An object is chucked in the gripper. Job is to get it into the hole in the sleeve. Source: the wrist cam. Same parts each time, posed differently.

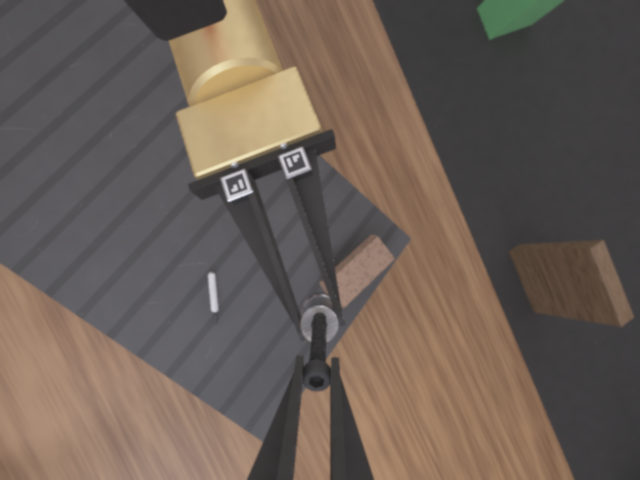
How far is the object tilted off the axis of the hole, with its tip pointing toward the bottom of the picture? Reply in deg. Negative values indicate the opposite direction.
-20
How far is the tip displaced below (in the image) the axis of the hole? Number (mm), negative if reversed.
-4.4
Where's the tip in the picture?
(319, 318)
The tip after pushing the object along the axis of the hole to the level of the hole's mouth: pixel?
(319, 317)

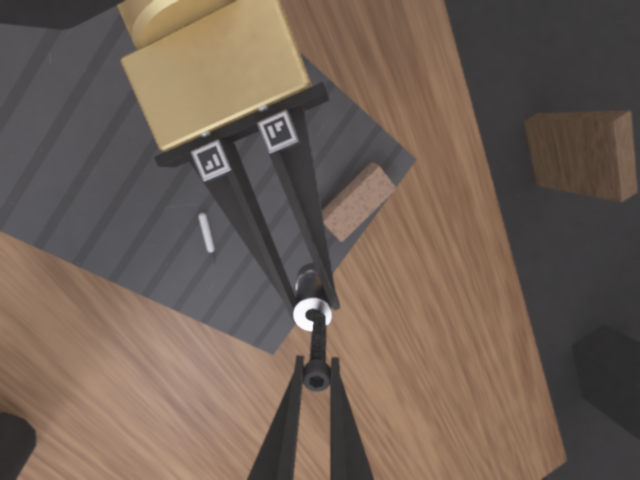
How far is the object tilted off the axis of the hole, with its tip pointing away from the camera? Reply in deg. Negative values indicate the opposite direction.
2
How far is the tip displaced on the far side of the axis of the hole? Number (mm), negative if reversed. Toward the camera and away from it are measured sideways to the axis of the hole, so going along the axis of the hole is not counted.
1.0
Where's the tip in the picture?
(319, 318)
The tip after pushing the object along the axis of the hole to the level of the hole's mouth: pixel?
(319, 316)

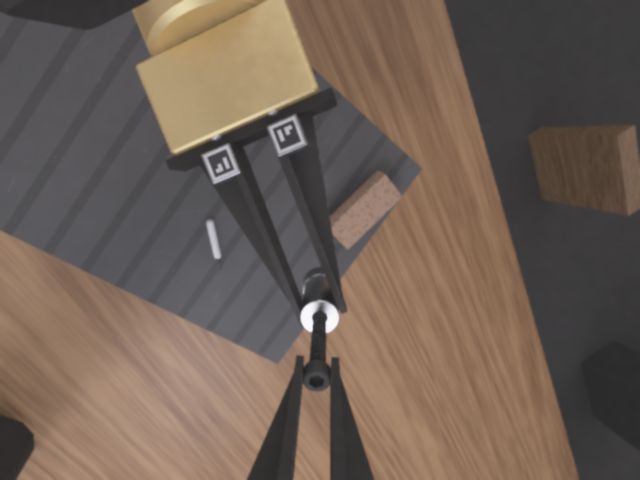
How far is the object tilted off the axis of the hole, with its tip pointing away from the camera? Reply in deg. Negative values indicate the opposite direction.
0
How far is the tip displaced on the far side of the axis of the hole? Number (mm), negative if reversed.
0.0
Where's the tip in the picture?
(319, 318)
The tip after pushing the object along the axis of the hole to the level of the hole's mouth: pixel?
(319, 317)

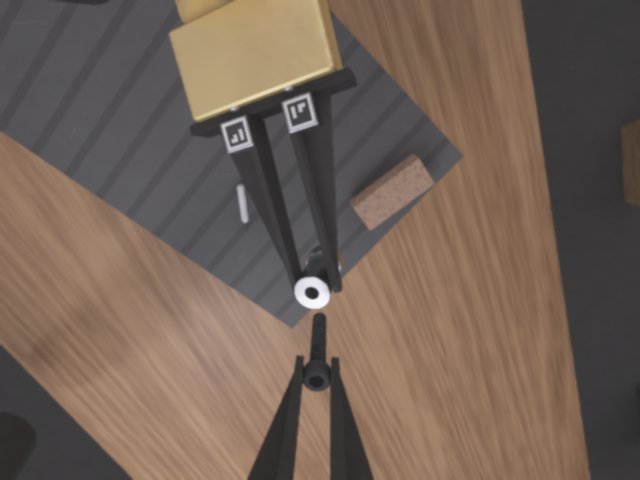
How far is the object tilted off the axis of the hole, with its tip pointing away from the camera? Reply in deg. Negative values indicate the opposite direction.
8
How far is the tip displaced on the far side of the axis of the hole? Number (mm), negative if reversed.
5.1
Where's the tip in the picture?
(319, 318)
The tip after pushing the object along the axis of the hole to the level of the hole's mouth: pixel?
(324, 305)

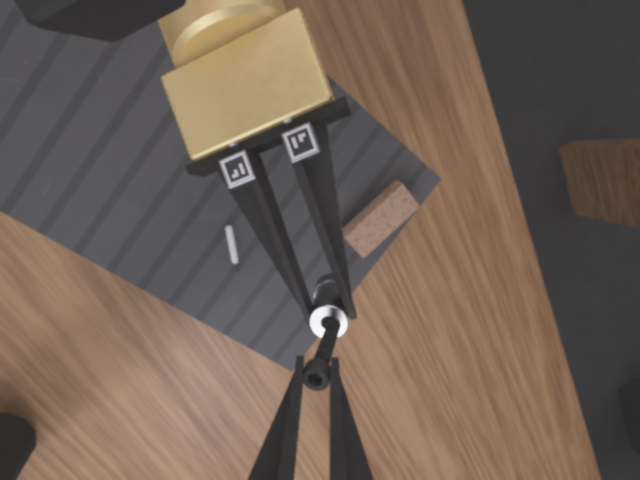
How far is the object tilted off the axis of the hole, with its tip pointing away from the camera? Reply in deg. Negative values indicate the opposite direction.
2
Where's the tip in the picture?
(334, 324)
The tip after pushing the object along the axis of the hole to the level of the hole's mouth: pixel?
(334, 323)

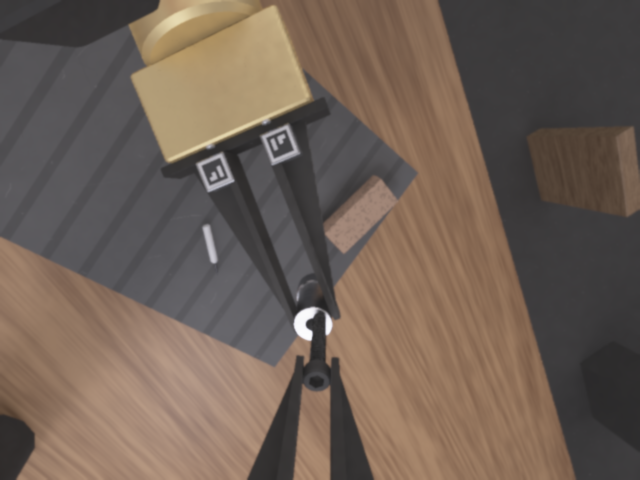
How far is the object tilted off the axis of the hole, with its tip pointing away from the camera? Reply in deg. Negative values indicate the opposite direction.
0
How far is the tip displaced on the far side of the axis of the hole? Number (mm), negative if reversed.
-4.8
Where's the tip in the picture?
(319, 318)
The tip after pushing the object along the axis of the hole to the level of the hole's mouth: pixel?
(319, 317)

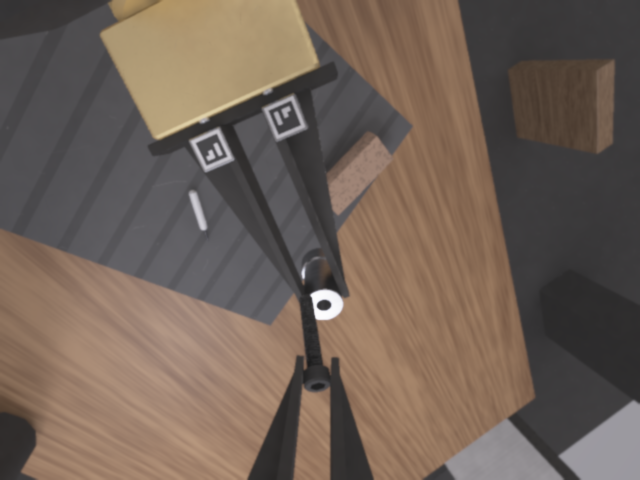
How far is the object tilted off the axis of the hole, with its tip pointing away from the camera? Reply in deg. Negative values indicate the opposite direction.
-11
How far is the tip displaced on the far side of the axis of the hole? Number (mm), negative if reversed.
-8.4
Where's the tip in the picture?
(306, 298)
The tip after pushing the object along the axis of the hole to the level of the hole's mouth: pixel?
(305, 294)

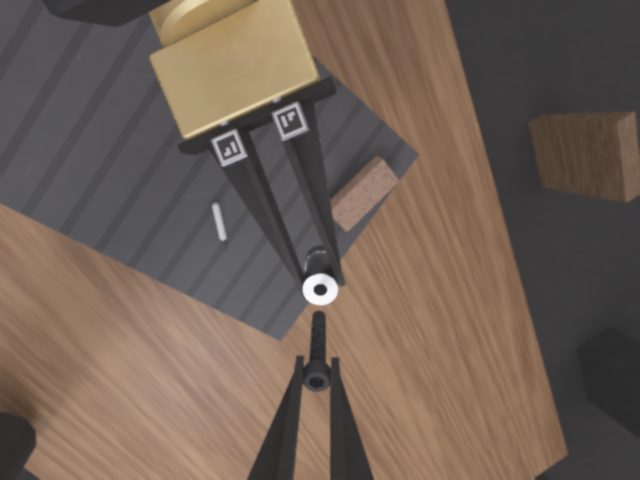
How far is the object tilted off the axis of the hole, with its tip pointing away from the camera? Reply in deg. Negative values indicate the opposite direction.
0
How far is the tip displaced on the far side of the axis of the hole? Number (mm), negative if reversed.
3.9
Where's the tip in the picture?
(318, 316)
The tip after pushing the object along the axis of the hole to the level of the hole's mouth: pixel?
(320, 295)
